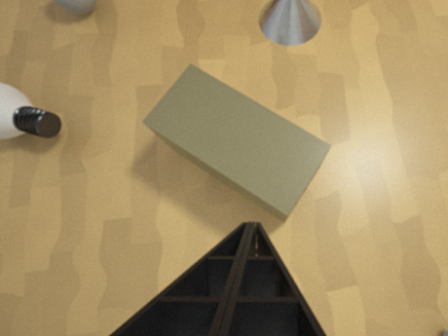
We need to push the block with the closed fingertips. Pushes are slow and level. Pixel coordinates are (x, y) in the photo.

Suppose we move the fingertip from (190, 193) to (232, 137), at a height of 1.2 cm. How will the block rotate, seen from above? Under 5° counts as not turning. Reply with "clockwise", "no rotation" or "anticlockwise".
clockwise
